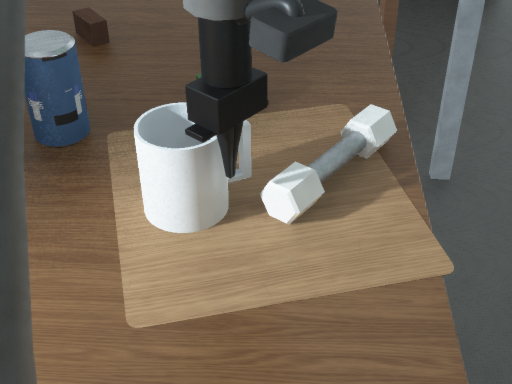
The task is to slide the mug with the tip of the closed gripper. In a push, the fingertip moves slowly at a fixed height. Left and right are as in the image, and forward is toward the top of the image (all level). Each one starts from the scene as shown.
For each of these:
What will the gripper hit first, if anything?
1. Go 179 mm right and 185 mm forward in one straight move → Nothing
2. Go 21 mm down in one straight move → Nothing
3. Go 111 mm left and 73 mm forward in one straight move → The mug
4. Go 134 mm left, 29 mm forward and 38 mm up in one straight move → The mug
